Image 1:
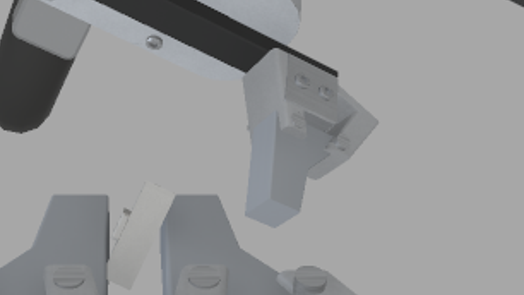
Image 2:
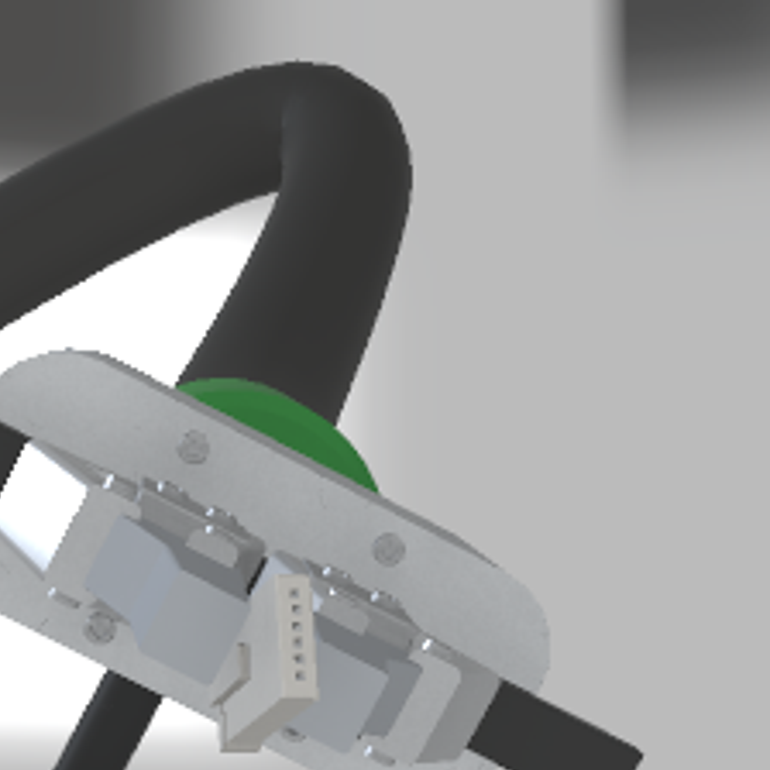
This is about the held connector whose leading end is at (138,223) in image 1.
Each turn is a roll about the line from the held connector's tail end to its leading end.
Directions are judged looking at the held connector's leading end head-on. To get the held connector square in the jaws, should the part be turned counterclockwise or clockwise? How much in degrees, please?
clockwise, 25°
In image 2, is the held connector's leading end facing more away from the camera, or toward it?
toward
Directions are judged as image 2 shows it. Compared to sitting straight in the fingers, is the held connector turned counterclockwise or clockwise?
counterclockwise
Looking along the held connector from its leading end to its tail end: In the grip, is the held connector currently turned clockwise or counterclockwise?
counterclockwise
